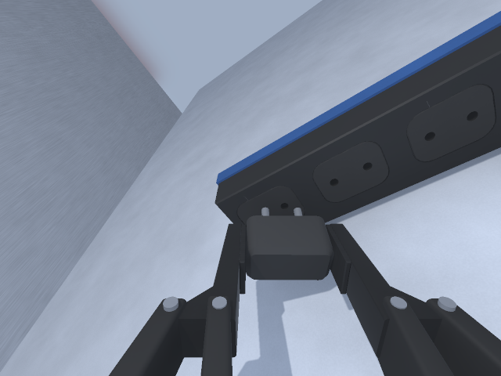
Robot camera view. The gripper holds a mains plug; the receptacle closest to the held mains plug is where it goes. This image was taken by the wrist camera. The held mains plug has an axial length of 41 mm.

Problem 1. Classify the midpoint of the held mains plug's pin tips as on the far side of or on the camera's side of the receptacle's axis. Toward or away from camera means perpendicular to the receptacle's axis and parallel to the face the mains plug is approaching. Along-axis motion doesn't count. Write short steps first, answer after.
Leading end at [281, 209], receptacle at [270, 212]
Gap along the axis ≈ 2.3 mm
Pushed straight in, it lands at [280, 207]
Its miss has a component of 4.4 px towards the camera
Scale that way ≈ 1.28 px/mm
Offset = 4.4 / 1.28 = 3.4 mm
=> camera's side

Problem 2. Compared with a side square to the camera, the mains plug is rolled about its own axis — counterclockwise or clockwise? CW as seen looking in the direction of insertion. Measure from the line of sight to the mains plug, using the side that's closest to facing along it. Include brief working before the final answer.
Across its leading end, its midline runs from [261, 209] to [300, 209]
Square to the camera, that would run from [261, 212] to [300, 207]
So it's rolled about 10° clockwise
=> clockwise

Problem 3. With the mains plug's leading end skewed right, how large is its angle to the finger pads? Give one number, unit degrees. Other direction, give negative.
0

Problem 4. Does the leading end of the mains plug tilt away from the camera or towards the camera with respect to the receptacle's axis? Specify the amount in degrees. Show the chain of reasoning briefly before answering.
If it were straight, the mains plug would be seen about 40° from end-on
It's seen about 41° from end-on
Its rear end leans 41 - 40 = 1° away from the camera, so its leading end points towards the camera
=> towards, 1°

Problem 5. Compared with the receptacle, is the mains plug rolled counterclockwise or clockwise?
clockwise

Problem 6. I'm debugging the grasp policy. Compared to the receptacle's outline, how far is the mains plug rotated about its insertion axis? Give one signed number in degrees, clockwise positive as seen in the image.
33°

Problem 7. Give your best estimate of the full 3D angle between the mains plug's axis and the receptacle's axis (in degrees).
2°
